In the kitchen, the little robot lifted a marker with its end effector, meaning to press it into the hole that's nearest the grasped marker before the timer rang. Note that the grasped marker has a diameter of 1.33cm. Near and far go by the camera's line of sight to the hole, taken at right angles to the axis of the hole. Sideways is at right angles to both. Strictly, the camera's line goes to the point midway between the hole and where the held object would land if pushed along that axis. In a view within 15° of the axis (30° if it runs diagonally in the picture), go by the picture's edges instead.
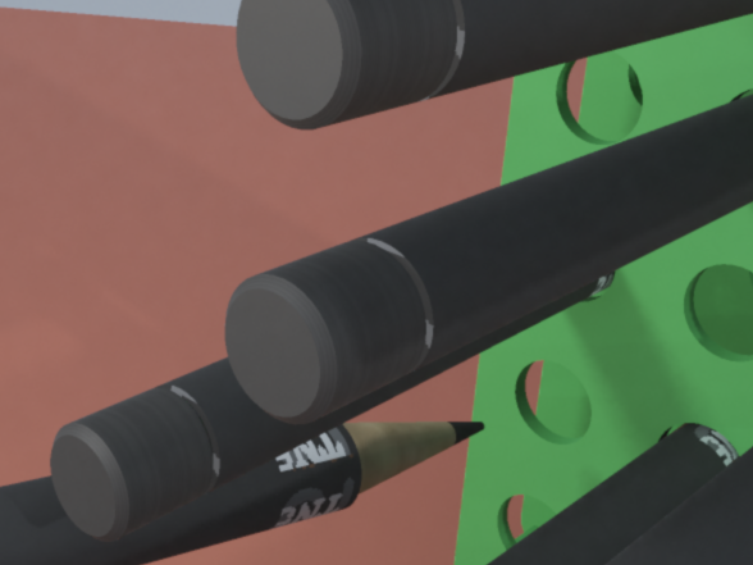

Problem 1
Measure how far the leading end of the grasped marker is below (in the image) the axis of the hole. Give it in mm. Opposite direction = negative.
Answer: -2.5
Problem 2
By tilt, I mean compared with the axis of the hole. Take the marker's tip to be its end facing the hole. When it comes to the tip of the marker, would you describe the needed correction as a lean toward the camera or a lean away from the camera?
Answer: Away
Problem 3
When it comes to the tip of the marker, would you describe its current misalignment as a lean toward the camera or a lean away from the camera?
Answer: Toward
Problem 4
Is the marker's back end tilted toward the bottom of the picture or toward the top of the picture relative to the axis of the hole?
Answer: up
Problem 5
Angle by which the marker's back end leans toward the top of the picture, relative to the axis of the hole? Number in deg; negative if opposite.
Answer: +11.6
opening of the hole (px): (552,402)
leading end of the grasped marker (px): (481,425)
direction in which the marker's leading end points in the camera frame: [0.81, -0.08, 0.59]
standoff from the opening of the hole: 18.5 mm
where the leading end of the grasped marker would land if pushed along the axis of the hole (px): (546,387)
